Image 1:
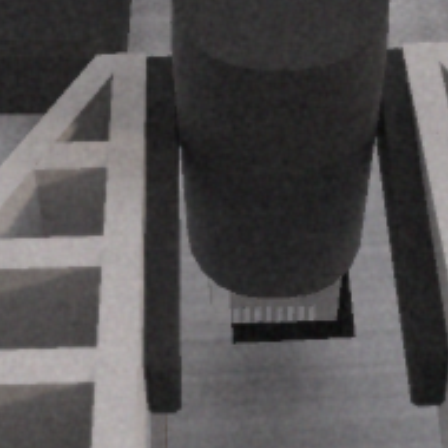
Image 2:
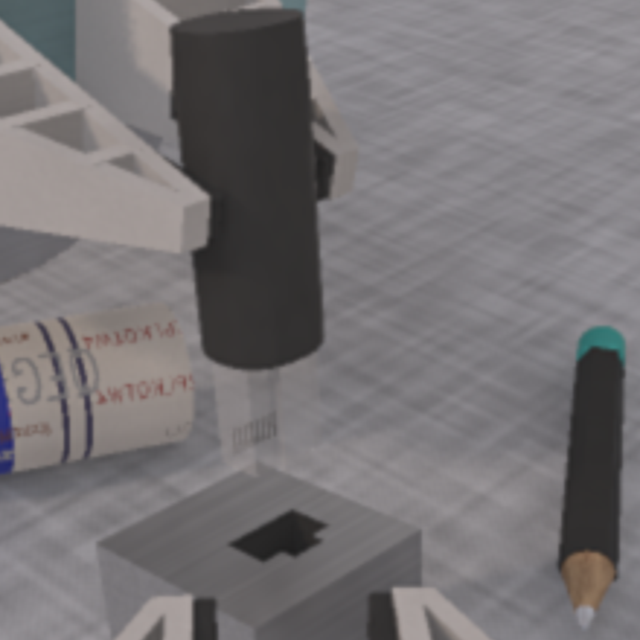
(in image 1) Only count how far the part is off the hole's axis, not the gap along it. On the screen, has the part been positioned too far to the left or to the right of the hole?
It has been positioned too far to the left.
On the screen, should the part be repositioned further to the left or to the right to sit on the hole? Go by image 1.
It should be repositioned further to the right.
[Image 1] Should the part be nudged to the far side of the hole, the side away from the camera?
Yes
